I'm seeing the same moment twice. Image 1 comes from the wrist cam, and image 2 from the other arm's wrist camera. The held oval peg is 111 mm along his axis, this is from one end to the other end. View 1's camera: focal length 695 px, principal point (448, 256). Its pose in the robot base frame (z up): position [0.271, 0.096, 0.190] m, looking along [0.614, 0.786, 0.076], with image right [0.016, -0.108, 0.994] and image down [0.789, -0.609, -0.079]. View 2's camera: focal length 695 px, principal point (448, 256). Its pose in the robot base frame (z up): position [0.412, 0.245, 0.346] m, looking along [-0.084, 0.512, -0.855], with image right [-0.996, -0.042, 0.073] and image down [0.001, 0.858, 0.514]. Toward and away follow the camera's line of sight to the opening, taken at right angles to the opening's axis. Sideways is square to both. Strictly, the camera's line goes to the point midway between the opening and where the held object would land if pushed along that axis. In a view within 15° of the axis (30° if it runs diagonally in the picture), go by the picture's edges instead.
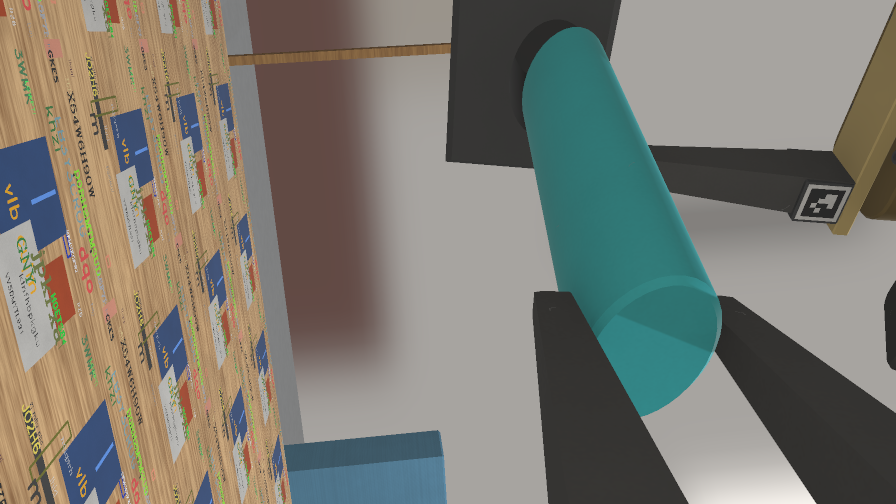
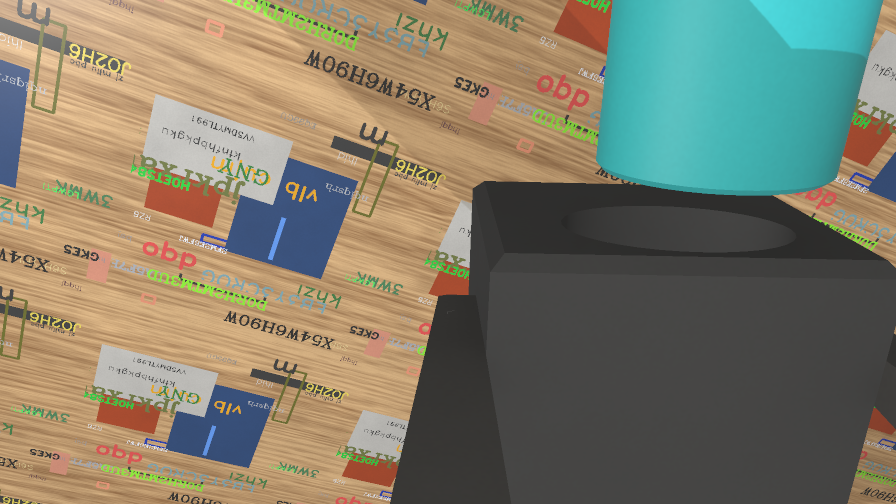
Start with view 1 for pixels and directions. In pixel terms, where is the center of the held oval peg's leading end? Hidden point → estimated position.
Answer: (562, 86)
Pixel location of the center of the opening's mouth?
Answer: (550, 81)
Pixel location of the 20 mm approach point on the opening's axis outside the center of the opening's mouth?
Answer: (552, 109)
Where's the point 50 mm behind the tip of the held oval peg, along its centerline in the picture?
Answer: (590, 175)
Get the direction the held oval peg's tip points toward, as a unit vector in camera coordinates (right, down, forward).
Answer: [-0.01, -0.63, 0.77]
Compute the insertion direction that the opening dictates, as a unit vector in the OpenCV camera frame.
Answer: [0.08, -0.61, 0.79]
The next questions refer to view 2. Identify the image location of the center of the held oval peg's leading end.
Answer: (711, 172)
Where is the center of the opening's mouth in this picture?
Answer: (676, 226)
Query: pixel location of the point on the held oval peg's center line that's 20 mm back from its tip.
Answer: (734, 46)
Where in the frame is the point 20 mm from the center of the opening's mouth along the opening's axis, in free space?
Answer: (693, 109)
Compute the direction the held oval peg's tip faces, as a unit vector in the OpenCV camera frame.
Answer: [-0.01, 0.90, 0.43]
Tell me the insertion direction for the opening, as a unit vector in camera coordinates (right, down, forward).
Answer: [-0.03, 0.94, 0.34]
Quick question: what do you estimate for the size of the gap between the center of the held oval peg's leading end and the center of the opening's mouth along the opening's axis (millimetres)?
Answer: 10.4 mm
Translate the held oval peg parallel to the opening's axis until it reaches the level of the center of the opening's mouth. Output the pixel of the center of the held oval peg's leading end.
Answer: (702, 232)
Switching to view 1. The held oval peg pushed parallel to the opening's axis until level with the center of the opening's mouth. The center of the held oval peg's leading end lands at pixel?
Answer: (561, 72)
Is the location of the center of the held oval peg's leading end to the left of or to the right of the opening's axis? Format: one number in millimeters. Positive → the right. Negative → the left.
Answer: 3.6
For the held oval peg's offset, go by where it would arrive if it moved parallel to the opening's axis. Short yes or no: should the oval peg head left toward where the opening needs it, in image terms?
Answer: Yes
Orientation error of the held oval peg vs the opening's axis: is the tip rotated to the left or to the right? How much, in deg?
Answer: Left, 5°
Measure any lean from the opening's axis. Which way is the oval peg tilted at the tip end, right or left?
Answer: Left
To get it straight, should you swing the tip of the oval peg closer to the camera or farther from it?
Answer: farther
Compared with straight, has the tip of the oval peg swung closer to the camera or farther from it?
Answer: closer
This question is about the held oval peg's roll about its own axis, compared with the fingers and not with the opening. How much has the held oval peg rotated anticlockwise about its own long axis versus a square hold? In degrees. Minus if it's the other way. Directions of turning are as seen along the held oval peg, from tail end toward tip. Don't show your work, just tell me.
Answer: -6
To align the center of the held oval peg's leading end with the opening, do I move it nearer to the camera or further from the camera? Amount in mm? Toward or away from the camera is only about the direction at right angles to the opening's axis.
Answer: Further, 2.7 mm
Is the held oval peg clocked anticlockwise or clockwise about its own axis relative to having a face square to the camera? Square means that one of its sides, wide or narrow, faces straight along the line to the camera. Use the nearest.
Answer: Clockwise
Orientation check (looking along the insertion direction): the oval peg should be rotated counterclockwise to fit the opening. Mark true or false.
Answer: True
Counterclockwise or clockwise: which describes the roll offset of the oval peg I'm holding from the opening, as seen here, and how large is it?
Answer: Clockwise, 6°.
